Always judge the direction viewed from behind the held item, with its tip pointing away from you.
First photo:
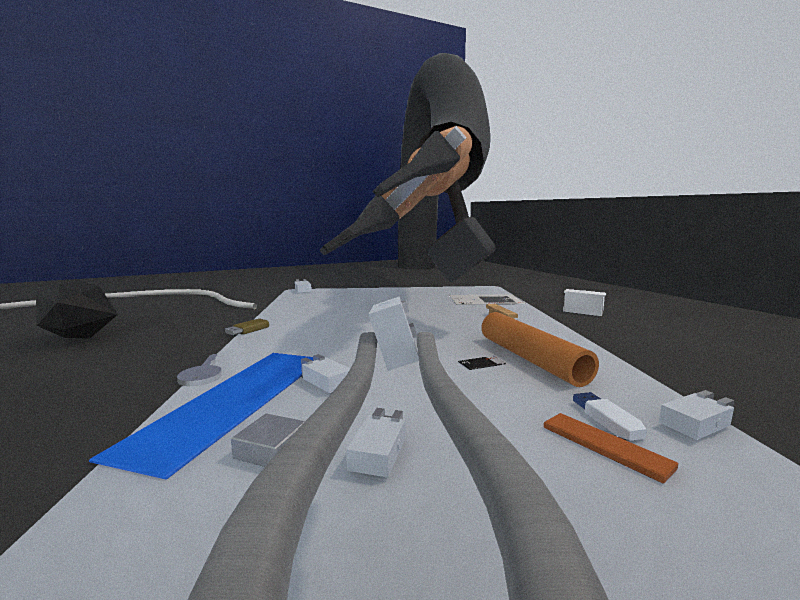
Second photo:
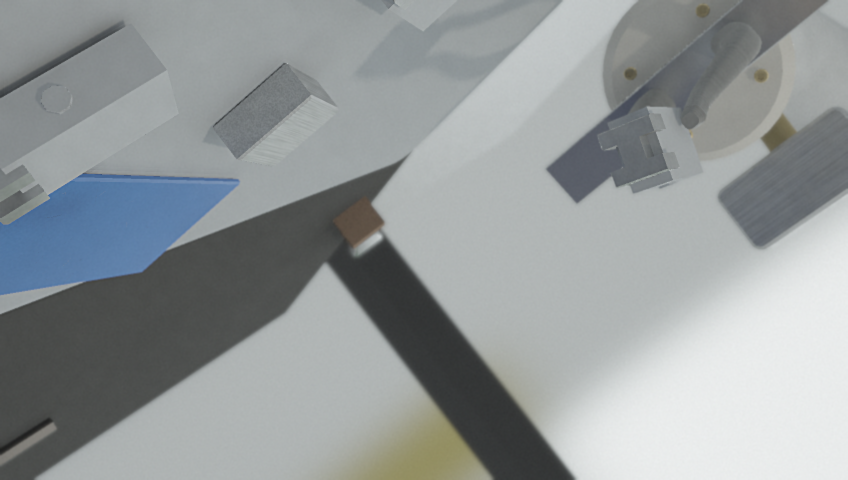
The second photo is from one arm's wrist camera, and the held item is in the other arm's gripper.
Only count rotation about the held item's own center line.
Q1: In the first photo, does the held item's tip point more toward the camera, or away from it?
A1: Away

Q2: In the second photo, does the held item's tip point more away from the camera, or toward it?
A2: Toward

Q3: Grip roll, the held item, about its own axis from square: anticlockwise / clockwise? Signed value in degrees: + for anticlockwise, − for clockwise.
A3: 18

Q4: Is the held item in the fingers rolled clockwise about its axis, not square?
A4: No
